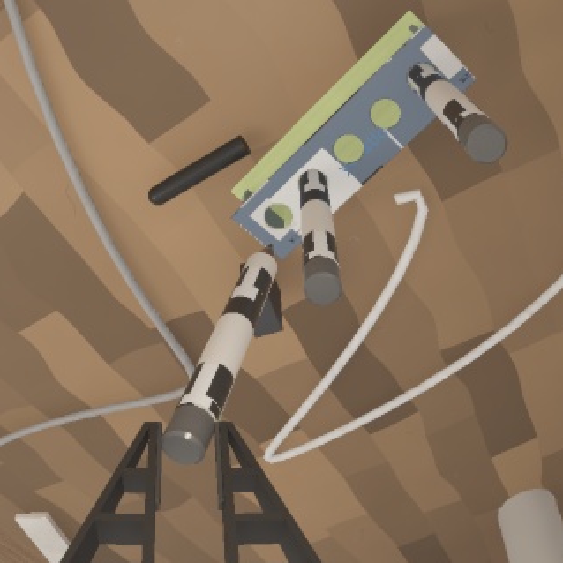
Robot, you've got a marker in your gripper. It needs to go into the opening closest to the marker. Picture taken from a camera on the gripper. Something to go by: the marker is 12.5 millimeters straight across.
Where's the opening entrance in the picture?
[278, 217]
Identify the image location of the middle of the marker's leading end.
[271, 244]
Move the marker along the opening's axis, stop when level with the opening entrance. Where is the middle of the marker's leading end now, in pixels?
[272, 220]
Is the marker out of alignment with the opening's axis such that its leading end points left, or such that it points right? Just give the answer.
right
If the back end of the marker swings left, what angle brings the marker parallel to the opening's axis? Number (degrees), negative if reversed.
-9
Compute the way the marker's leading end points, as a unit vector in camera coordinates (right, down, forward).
[0.31, -0.53, 0.79]
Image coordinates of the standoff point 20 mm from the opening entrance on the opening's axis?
[277, 236]
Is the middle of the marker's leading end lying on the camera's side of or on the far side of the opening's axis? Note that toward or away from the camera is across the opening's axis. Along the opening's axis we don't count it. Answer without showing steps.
far side
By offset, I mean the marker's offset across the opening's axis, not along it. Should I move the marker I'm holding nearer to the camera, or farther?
I should move it nearer.
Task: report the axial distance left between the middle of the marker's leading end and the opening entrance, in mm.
25.2
